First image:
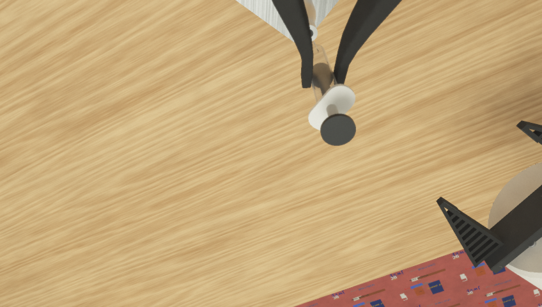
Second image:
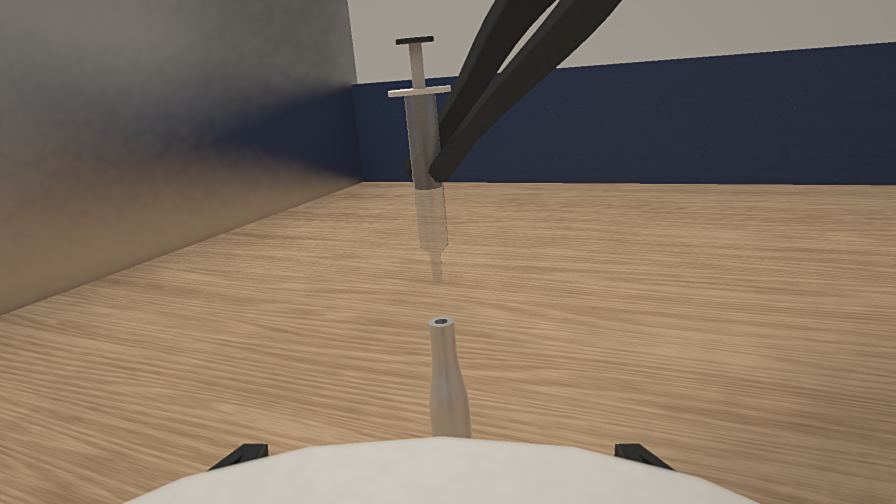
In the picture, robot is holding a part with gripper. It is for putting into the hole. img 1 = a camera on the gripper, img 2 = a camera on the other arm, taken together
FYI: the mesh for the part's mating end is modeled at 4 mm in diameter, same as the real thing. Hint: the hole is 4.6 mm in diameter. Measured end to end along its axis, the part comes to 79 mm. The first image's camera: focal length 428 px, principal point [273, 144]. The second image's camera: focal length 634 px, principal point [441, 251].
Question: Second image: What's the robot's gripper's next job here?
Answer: It's lined up and straight, so guide it straight in.
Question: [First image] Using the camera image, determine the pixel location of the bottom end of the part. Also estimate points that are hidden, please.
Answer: [311, 43]
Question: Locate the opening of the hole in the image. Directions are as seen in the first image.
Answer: [308, 33]
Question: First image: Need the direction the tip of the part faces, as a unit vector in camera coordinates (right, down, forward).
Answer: [-0.04, -0.56, 0.83]
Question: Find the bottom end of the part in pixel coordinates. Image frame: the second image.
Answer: [437, 281]
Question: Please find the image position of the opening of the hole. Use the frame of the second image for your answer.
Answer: [441, 321]
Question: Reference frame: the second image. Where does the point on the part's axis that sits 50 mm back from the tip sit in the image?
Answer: [423, 133]
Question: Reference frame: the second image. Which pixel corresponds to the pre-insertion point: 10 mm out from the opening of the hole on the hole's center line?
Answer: [438, 294]
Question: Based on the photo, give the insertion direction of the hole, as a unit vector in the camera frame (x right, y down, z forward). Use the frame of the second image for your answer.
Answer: [0.09, 0.95, 0.29]
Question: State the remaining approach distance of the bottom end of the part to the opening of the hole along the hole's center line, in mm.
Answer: 15 mm
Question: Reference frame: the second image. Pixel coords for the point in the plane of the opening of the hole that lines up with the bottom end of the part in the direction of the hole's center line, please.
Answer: [441, 321]
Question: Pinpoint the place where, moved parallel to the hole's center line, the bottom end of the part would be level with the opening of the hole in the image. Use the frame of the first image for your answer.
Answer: [308, 33]
